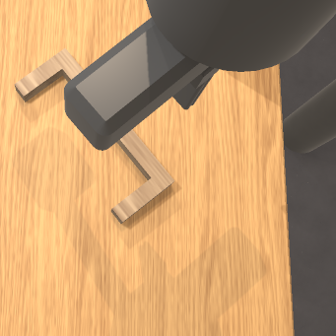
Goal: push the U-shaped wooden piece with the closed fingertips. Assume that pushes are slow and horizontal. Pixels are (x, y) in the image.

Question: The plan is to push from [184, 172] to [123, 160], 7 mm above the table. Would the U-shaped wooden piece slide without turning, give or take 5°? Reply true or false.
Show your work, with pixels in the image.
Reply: In the image, it goes mostly left.
The center of mass is at [102, 126].
The push's line passes below the center of mass.
Pushing left, below the center of mass, turns it clockwise.
Answer: false
